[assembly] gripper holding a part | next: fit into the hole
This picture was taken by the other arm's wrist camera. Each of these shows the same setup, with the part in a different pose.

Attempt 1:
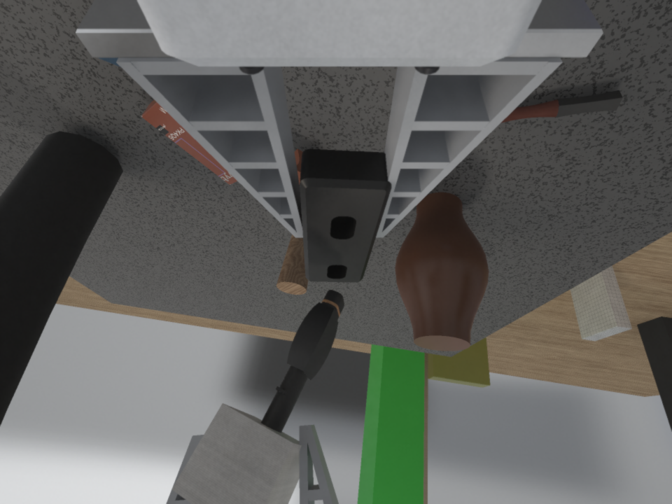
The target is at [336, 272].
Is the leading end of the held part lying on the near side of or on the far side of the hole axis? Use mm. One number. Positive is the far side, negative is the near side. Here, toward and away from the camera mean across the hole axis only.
-5.1
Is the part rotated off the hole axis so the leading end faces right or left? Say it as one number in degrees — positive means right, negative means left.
25
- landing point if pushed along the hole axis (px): [336, 268]

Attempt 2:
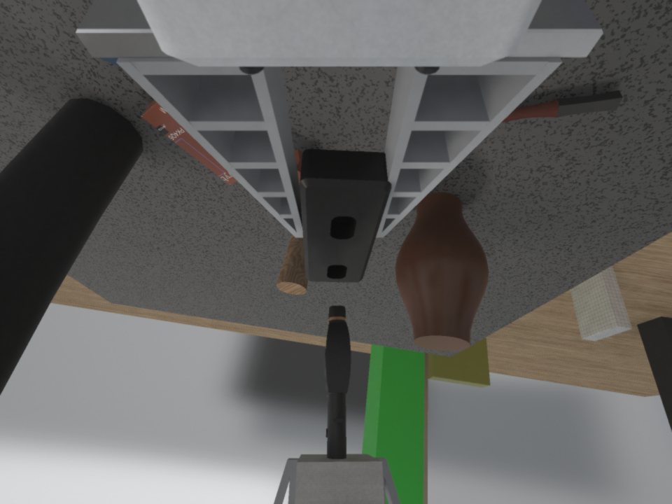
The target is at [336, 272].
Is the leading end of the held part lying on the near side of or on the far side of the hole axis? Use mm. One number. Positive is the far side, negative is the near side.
0.0
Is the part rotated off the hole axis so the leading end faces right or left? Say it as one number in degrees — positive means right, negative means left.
0
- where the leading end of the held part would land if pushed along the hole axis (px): [336, 272]

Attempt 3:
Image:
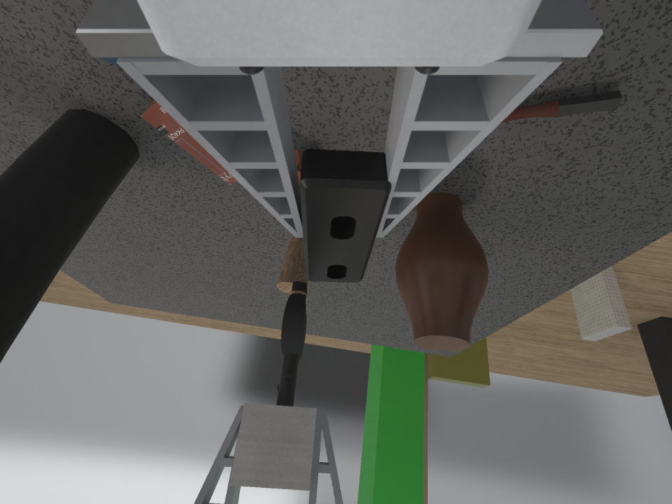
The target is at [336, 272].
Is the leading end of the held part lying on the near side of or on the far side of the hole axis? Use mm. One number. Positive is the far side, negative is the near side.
15.9
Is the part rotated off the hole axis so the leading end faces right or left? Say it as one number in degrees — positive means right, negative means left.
4
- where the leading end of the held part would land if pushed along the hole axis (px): [300, 282]

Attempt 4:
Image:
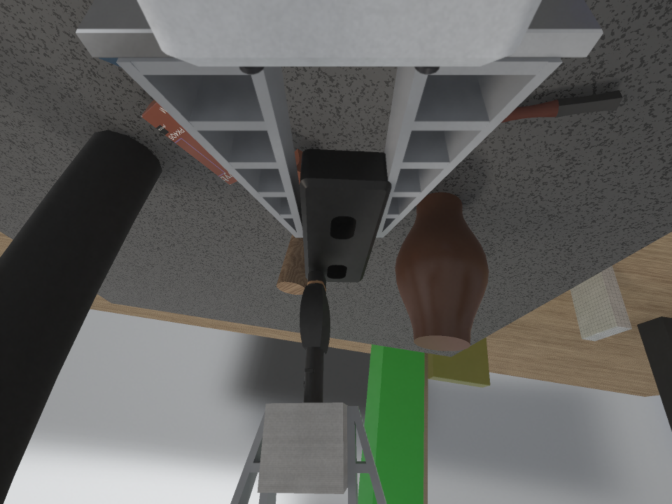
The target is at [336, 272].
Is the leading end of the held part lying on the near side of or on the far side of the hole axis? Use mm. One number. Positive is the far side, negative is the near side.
1.7
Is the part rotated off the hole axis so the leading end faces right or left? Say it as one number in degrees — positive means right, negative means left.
0
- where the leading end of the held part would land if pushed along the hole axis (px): [317, 273]
